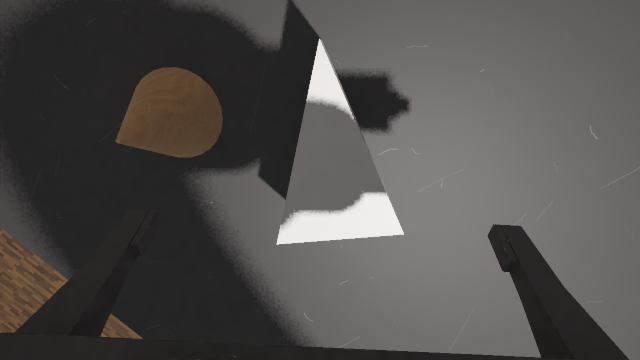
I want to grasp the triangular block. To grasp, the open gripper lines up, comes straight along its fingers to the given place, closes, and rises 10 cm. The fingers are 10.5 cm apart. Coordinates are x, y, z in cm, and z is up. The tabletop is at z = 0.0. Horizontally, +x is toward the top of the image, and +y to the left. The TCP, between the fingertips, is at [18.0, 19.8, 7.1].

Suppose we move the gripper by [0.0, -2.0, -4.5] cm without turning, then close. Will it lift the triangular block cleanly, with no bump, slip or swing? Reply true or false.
true

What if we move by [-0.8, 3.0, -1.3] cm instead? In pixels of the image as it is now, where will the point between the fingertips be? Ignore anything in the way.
[241, 224]

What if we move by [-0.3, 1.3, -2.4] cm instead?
[290, 198]

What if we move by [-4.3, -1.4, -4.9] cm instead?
[353, 252]

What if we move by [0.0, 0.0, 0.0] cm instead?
[323, 223]

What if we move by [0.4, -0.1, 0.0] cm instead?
[327, 211]

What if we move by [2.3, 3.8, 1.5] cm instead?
[174, 166]

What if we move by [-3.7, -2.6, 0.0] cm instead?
[395, 315]
